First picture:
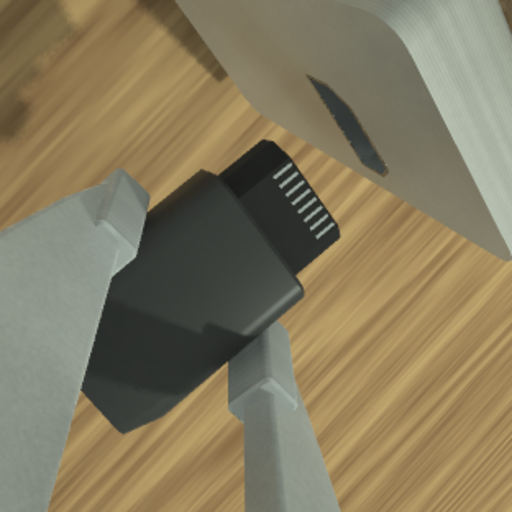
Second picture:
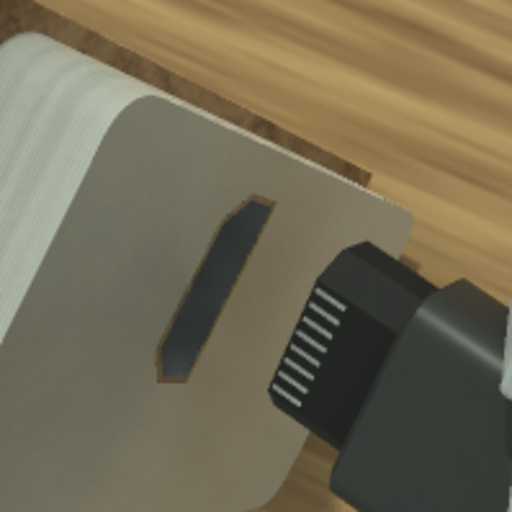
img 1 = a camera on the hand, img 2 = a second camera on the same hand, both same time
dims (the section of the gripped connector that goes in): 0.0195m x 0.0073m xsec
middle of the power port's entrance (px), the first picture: (352, 130)
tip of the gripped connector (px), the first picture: (306, 188)
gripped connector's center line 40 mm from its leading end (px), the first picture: (104, 355)
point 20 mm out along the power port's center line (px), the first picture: (260, 218)
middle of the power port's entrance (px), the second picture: (210, 289)
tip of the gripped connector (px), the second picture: (310, 326)
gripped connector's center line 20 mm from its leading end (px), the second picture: (472, 437)
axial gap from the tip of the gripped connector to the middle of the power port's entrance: 11.5 mm
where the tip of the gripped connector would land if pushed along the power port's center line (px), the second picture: (216, 274)
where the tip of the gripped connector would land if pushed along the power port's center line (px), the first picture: (358, 138)
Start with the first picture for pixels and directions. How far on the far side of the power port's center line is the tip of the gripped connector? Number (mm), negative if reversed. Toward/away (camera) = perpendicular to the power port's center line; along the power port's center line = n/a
+0.8
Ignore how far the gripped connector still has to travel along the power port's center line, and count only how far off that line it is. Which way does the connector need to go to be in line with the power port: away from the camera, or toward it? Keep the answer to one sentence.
It needs to go toward the camera.
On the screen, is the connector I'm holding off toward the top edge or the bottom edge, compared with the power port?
bottom
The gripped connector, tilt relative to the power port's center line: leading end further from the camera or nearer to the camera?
further
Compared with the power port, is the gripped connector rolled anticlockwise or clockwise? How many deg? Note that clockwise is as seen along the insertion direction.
anticlockwise, 20°
